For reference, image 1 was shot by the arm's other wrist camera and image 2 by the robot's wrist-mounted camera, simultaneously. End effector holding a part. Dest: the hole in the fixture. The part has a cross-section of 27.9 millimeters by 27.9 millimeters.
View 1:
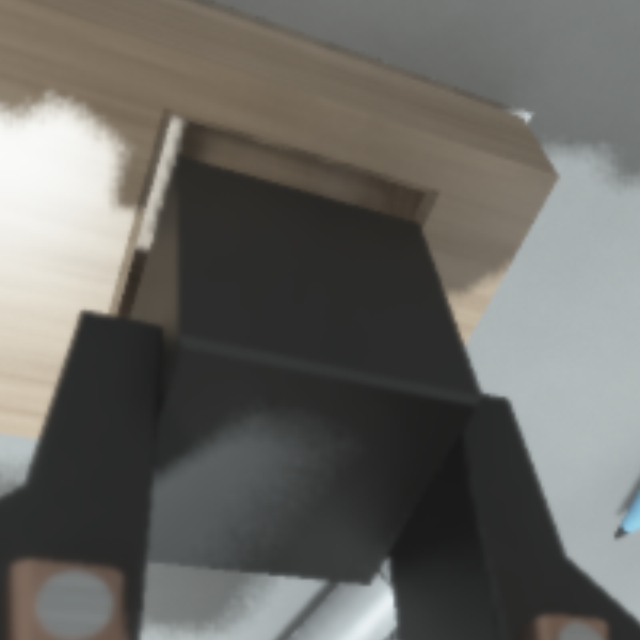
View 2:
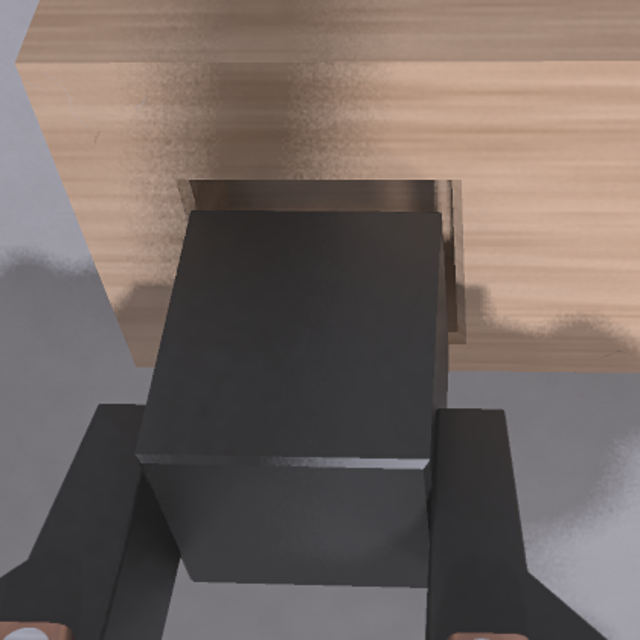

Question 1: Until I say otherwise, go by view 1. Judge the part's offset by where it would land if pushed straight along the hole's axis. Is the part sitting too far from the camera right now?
Yes
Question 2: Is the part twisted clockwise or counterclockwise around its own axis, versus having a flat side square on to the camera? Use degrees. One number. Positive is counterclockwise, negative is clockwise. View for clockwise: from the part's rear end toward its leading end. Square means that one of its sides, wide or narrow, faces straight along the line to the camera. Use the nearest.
-23
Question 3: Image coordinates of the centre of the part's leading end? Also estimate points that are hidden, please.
(265, 288)
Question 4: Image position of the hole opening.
(266, 269)
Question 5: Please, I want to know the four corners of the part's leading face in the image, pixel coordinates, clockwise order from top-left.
(181, 158), (411, 223), (332, 391), (125, 351)
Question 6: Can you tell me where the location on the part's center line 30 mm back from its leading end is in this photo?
(288, 472)
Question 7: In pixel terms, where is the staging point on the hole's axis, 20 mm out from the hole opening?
(279, 377)
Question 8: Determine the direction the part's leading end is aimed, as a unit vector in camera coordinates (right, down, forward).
[-0.19, -0.65, 0.73]
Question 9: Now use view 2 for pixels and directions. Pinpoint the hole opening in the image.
(331, 268)
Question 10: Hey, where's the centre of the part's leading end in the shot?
(328, 283)
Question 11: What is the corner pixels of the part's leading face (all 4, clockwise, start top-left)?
(198, 210), (436, 211), (444, 348), (236, 345)
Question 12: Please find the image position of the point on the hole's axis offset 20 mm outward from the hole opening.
(314, 412)
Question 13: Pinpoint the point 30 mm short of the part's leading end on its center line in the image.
(299, 517)
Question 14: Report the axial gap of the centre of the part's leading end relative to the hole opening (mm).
2.9 mm
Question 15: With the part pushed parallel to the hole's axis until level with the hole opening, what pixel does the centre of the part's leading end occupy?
(331, 264)
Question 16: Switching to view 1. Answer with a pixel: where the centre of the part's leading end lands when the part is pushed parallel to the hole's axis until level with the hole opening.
(264, 274)
